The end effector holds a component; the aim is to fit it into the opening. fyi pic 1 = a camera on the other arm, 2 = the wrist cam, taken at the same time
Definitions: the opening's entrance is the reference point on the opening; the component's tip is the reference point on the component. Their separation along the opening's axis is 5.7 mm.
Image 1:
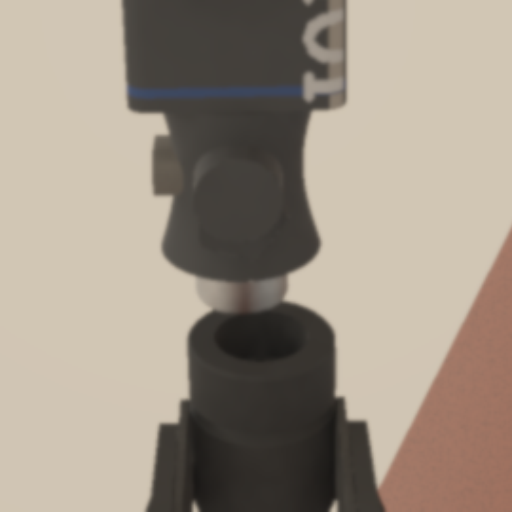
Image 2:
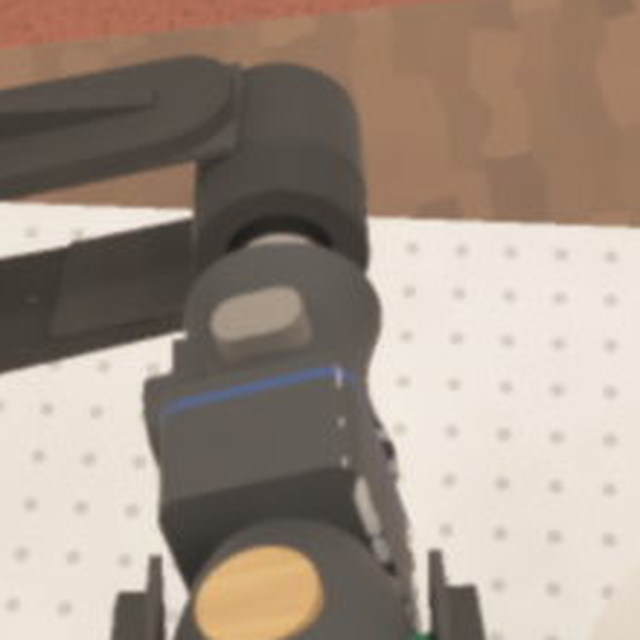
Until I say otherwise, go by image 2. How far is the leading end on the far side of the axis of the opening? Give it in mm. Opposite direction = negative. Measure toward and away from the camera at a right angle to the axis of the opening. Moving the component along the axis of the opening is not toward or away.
-2
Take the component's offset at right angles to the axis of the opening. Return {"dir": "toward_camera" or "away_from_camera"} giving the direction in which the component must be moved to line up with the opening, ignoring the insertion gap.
{"dir": "away_from_camera"}
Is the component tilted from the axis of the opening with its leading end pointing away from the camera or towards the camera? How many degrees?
0°
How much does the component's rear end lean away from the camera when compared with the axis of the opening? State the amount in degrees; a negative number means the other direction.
0
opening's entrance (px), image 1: [261, 335]
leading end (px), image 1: [242, 291]
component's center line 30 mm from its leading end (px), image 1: [236, 53]
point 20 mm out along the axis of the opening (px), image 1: [257, 184]
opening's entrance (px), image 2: [281, 258]
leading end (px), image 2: [281, 277]
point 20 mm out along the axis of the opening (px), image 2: [283, 395]
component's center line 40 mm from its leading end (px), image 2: [293, 589]
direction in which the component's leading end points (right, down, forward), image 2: [0.00, -0.51, 0.86]
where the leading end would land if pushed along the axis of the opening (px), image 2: [280, 241]
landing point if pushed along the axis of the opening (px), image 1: [243, 333]
